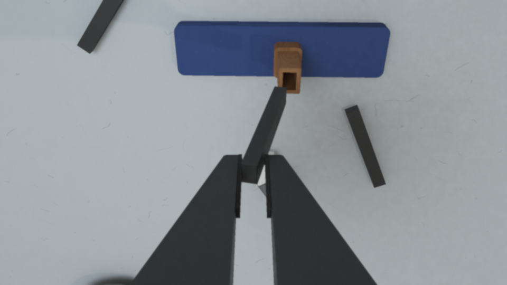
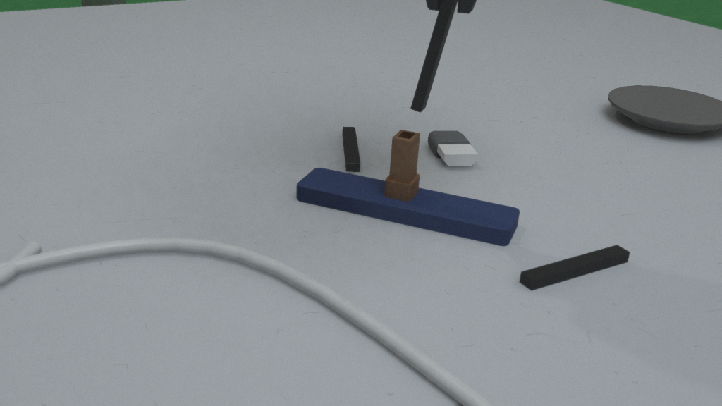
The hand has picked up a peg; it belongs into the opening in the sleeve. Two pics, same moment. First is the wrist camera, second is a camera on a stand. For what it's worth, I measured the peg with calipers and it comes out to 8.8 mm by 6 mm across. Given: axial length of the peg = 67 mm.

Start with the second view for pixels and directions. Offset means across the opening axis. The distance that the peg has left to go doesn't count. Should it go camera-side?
No.

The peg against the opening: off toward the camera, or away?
toward the camera

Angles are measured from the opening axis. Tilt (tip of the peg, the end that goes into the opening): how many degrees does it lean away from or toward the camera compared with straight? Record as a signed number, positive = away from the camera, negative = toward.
3°

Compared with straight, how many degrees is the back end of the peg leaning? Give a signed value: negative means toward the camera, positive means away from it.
-3°

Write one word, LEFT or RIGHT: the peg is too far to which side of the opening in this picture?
RIGHT
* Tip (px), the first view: (280, 94)
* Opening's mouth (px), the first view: (289, 81)
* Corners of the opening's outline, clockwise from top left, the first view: (282, 72), (296, 72), (295, 90), (282, 90)
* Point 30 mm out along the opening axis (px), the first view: (292, 108)
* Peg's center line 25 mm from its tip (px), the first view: (270, 118)
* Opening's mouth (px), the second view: (406, 135)
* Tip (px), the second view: (417, 108)
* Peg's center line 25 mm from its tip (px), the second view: (430, 65)
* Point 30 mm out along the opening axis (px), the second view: (411, 82)
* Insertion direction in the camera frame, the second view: [-0.06, 0.90, 0.43]
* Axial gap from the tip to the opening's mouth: 16.0 mm
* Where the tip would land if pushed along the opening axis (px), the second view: (415, 136)
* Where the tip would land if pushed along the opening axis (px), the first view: (279, 81)

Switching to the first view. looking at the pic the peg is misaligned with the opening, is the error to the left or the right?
to the left

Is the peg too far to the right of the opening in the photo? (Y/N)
N
